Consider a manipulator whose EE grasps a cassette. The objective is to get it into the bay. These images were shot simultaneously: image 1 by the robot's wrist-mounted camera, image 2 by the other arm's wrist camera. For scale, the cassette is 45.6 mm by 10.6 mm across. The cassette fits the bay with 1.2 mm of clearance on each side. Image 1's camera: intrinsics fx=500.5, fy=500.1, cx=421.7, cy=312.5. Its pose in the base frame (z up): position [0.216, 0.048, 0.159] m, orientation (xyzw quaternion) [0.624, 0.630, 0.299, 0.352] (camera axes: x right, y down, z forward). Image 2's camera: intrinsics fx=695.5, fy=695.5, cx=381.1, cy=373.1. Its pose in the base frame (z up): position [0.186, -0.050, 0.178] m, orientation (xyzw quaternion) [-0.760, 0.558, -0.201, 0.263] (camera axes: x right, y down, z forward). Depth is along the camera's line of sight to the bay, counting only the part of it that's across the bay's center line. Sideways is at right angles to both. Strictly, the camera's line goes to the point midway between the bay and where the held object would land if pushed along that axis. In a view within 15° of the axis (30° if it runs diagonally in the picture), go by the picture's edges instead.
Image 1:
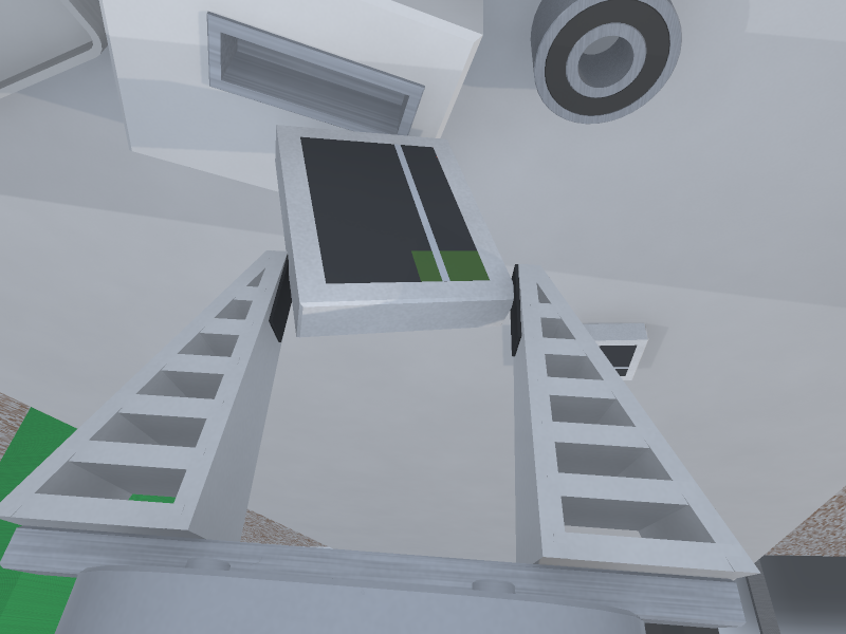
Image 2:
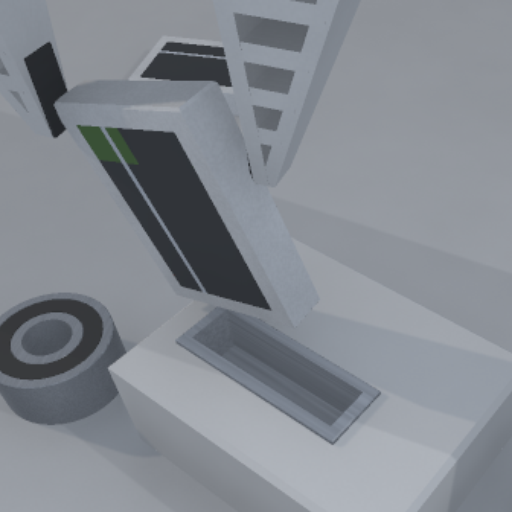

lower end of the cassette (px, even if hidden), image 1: (363, 148)
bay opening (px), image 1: (315, 88)
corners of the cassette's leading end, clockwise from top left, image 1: (278, 125), (443, 139), (434, 168), (277, 158)
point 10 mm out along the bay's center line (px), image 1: (307, 110)
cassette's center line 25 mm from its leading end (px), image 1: (381, 210)
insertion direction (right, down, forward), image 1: [0.07, -0.82, 0.57]
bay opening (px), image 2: (275, 364)
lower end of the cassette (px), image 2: (245, 298)
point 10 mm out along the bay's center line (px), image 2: (270, 338)
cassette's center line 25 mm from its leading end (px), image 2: (201, 221)
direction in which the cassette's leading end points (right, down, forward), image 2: [0.29, 0.66, 0.69]
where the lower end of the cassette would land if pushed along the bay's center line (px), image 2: (249, 321)
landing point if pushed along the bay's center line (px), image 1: (367, 129)

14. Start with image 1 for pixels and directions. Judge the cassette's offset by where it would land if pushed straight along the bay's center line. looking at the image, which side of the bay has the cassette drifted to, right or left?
right

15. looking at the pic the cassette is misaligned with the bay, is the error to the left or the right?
to the right

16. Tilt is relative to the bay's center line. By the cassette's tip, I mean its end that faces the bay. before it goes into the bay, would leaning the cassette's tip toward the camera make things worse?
no

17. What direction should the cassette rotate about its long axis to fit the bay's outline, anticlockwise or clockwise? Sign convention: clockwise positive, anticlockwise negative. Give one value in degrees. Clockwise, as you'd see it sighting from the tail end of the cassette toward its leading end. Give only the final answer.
3

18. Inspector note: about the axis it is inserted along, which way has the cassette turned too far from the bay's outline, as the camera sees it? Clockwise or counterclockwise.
counterclockwise

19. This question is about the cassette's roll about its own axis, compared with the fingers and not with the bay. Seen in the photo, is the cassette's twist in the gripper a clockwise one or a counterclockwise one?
It's a clockwise twist.

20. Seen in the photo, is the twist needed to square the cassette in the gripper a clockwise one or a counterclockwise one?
It's a counterclockwise twist.

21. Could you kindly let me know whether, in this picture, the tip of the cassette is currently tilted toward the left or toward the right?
The tip is tilted toward the left.

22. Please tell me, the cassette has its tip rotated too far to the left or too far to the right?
Too far to the left.

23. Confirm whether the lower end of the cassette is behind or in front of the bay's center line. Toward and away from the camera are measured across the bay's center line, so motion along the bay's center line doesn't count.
behind

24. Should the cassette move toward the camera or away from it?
toward

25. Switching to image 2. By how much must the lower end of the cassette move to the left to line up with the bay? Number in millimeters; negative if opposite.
-4.5

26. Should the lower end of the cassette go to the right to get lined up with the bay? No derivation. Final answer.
yes
